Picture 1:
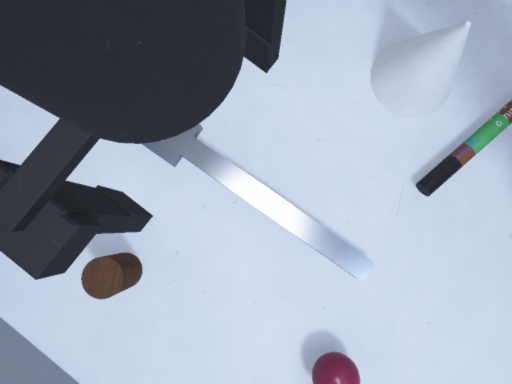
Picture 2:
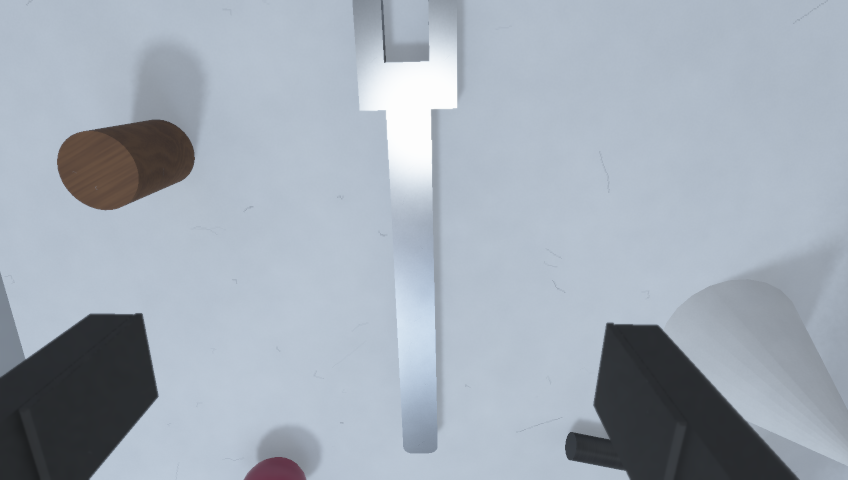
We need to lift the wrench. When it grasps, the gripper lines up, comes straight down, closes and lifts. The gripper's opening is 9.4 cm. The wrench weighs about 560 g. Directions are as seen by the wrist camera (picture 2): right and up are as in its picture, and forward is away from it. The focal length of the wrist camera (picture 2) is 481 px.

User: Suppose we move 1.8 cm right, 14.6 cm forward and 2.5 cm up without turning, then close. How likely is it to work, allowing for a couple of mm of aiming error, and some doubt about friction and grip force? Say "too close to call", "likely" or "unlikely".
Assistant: too close to call
